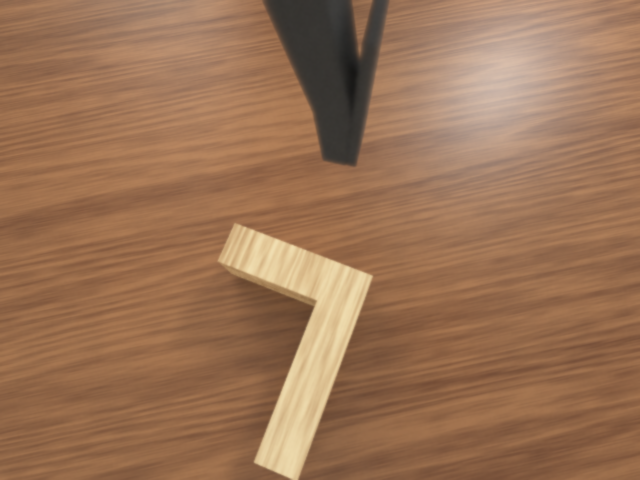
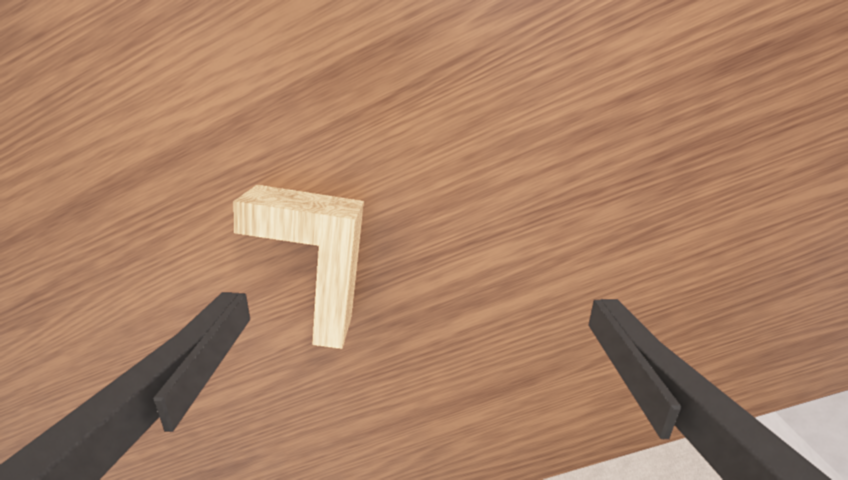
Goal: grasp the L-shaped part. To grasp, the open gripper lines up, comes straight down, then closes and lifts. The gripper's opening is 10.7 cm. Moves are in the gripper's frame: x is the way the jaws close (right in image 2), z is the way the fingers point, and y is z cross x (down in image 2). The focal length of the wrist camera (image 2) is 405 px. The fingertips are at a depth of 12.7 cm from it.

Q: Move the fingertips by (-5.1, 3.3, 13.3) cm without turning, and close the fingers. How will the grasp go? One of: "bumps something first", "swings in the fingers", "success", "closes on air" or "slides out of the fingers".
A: success
